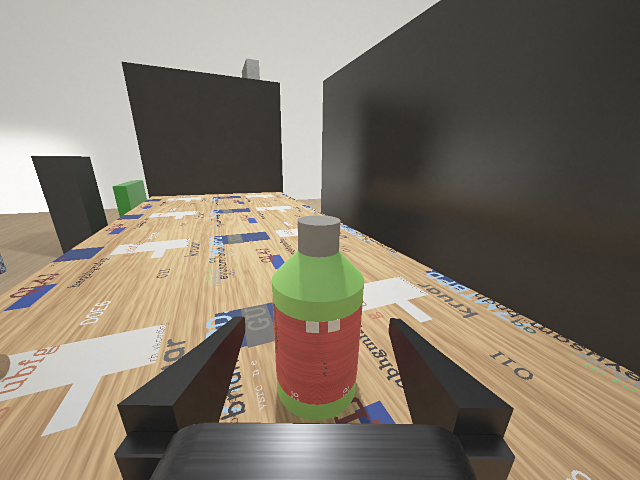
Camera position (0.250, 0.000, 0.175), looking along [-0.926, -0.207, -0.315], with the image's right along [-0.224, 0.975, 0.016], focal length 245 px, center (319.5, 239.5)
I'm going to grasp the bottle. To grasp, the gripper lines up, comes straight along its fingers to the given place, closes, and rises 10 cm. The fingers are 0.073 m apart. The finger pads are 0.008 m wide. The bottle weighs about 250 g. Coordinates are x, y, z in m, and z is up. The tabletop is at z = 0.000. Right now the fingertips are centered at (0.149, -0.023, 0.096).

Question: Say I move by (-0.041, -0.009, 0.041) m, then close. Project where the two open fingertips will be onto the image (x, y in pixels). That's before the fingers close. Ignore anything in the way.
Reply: (260, 223) and (378, 224)

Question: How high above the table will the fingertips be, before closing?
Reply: 0.137 m

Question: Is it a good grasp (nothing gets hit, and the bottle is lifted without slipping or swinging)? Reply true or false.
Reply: false

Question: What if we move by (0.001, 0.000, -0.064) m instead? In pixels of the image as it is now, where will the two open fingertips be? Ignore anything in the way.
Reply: (253, 417) and (378, 418)

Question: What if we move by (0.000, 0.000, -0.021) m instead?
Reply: (248, 355) and (385, 356)
